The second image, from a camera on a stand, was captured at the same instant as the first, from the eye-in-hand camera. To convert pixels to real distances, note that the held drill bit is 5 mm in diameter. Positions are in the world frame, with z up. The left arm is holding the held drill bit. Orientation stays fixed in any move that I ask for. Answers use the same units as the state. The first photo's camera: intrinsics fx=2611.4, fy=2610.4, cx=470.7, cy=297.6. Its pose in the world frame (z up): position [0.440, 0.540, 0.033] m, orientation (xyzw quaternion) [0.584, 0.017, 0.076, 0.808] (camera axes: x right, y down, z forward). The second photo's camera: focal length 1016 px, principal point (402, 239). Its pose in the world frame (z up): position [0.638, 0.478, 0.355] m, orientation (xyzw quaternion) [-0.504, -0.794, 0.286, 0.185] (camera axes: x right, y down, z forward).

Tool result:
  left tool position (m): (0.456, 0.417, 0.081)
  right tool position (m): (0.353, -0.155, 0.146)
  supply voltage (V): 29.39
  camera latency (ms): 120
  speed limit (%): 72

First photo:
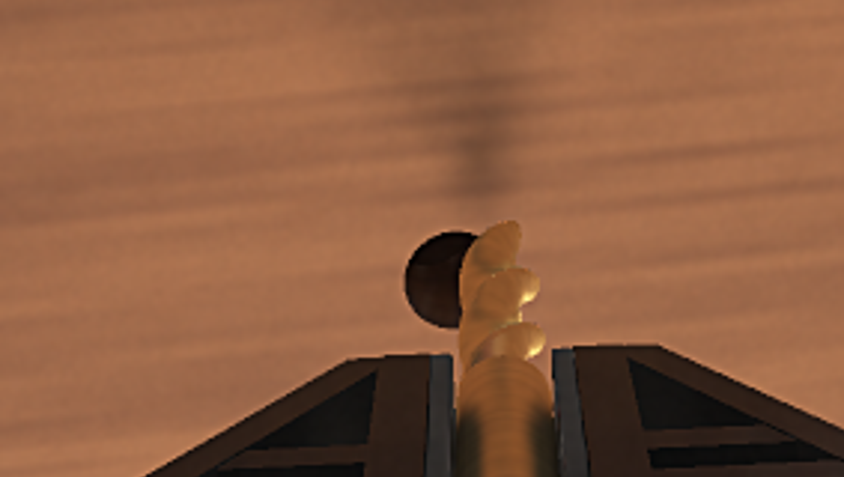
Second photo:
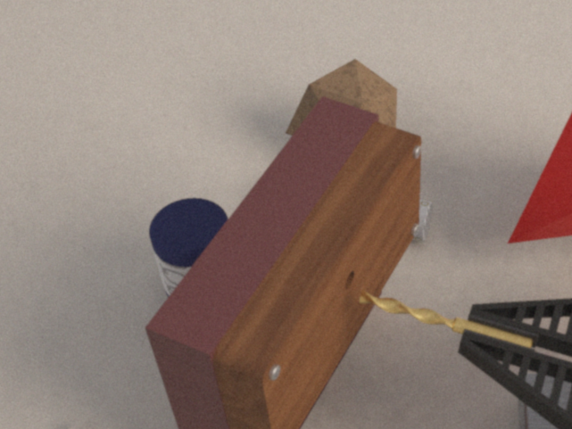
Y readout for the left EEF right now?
0.417

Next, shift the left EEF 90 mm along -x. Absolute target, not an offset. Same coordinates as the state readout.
(0.366, 0.417, 0.081)
